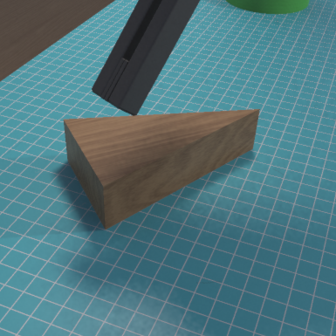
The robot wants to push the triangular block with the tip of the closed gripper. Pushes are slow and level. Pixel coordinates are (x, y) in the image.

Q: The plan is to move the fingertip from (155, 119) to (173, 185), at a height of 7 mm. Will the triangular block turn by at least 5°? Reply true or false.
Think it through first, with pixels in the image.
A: In the image, it goes mostly down.
The center of mass is at (146, 156). Projected to the push's height, it's at (145, 167).
The push's line passes right of the center of mass.
Pushing down, right of the center of mass, turns it clockwise.
Answer: true
